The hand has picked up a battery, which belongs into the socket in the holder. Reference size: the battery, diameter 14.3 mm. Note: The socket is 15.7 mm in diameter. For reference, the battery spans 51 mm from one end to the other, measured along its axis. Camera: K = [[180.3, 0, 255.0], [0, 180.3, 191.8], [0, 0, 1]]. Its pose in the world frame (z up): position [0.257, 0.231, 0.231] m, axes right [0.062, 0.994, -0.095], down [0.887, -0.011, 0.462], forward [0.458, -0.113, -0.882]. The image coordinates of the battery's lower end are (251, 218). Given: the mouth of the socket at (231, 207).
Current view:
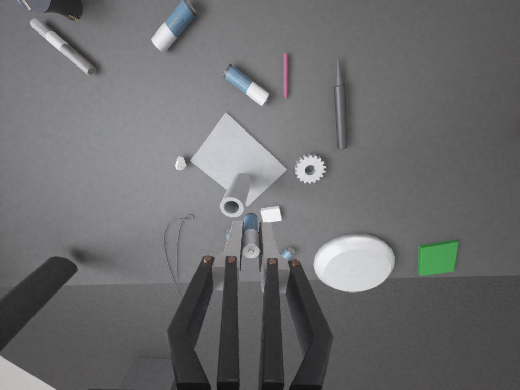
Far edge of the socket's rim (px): (230, 213)
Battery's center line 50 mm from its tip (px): (251, 251)
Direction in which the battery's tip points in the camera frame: [-0.02, -0.38, 0.92]
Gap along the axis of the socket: 7.3 mm
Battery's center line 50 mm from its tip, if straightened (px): (243, 255)
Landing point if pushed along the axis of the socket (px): (251, 214)
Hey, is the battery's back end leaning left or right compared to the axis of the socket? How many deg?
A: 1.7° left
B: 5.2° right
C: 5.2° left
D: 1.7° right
B
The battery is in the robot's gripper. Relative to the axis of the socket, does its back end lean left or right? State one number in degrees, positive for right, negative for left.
+5.2
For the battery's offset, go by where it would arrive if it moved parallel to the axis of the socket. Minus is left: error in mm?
22.5 mm
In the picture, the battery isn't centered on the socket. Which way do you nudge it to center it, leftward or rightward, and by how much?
Leftward, 22.5 mm
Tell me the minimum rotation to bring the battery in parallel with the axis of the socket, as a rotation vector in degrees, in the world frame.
[7, 5, 0]
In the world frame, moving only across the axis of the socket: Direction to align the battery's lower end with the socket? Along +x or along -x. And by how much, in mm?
-x, 8.9 mm
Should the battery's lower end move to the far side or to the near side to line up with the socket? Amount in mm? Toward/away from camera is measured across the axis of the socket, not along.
Near side, 1.7 mm
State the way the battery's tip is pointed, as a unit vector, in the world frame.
[0.08, -0.12, -0.99]
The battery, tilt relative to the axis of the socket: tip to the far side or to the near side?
Far side
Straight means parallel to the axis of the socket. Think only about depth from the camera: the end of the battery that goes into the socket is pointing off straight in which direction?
Away from the camera
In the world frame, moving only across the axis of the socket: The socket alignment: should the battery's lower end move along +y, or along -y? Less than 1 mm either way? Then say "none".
-y
